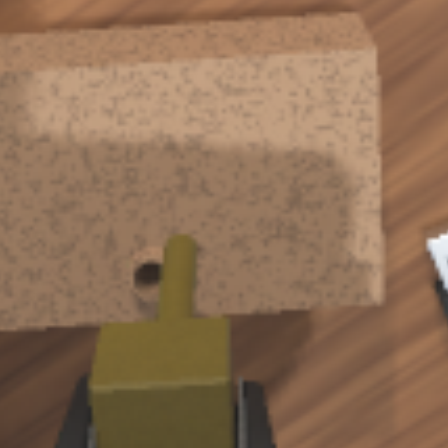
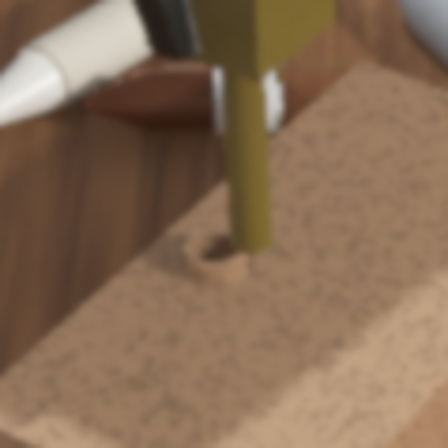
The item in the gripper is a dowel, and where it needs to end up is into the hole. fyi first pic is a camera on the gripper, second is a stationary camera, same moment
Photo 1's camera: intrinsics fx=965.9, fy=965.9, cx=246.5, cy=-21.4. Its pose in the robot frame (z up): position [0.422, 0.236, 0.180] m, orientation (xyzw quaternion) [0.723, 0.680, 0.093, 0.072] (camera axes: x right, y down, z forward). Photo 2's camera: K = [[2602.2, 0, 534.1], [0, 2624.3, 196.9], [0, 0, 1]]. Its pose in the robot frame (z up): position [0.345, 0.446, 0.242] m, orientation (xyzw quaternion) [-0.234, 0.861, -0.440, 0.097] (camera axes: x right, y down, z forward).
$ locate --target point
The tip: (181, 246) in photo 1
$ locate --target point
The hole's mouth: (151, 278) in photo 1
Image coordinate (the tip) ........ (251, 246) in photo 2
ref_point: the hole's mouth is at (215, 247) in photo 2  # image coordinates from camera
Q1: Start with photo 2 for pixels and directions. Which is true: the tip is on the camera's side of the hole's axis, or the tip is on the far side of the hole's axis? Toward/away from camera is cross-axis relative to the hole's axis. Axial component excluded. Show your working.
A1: Photo 2: tip at (251, 246), hole at (215, 247)
Photo 1: tip at (181, 246), hole at (151, 278)
Let g be the gap along the axis, d the offset away from photo 2's camera, and s the offset to the right in photo 2
s ≈ 4.8 mm
In photo 2 it looks -0.1 mm out along the axis: 0.79 g + 0.61 d - 0.01 s = -0.1
In photo 1 it looks 4.2 mm across the axis (right is positive): -0.69 d - 0.72 s = 4.2
Solving: g = 8.5 mm, d = -11.1 mm
Final answer: Camera's side
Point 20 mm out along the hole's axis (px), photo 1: (144, 347)
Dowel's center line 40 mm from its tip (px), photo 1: (166, 416)
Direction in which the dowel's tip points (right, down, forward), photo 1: [-0.02, -0.26, 0.96]
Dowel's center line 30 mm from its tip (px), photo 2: (241, 47)
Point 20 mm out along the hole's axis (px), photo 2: (210, 124)
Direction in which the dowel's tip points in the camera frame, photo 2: [-0.02, 0.82, 0.57]
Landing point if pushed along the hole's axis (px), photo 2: (253, 297)
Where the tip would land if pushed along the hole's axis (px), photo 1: (182, 222)
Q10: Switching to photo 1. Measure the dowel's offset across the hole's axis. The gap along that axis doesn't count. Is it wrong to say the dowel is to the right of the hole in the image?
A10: No
